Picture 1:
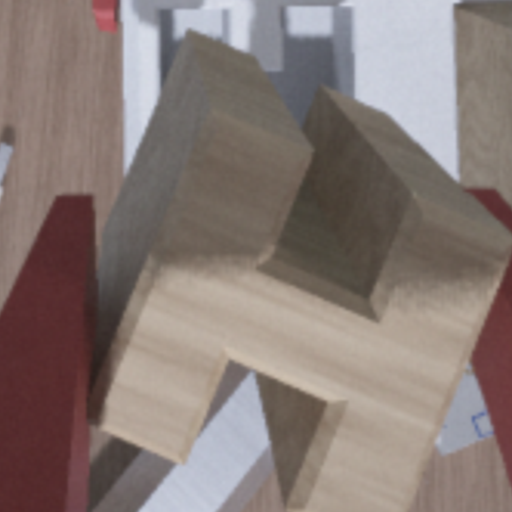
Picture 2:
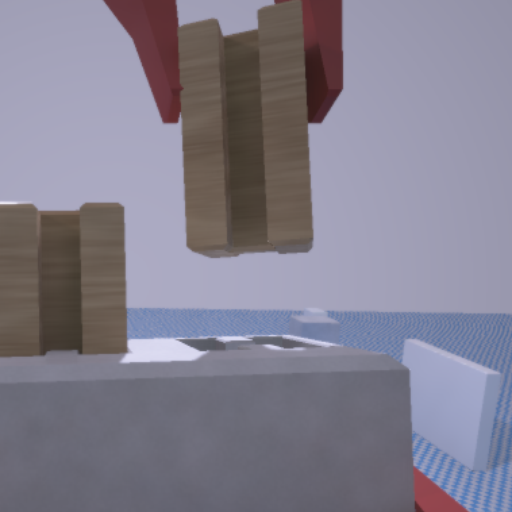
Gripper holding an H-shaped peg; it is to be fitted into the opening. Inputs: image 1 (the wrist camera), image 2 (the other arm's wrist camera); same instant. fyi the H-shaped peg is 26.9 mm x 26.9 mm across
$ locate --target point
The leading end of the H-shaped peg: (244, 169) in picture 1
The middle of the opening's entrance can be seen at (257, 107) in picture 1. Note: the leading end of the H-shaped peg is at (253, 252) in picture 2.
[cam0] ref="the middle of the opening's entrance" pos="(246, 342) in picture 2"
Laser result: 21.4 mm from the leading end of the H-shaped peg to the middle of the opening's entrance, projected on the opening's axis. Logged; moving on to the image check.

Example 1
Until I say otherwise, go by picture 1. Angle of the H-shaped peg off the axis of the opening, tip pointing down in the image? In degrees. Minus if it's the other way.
0

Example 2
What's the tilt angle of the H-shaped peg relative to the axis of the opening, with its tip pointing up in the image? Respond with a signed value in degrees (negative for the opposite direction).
0

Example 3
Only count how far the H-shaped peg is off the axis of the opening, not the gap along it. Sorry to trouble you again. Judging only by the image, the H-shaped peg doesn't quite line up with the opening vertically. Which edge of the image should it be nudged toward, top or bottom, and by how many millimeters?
Top, 3.6 mm

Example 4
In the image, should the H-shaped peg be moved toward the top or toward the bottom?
Top

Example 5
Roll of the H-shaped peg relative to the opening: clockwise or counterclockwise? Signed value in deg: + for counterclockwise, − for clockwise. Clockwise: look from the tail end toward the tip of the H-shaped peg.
-24

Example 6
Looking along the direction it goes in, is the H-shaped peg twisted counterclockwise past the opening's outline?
No.

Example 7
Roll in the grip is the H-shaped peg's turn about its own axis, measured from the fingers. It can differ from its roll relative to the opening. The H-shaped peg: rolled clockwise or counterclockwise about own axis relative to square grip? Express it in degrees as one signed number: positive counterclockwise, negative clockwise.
-24
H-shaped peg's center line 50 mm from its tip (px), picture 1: (296, 321)
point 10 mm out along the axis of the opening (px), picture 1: (264, 121)
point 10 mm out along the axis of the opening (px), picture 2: (245, 299)
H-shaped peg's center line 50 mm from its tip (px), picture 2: (244, 49)
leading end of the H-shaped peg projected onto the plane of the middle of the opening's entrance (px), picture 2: (256, 340)
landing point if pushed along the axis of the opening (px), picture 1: (233, 132)
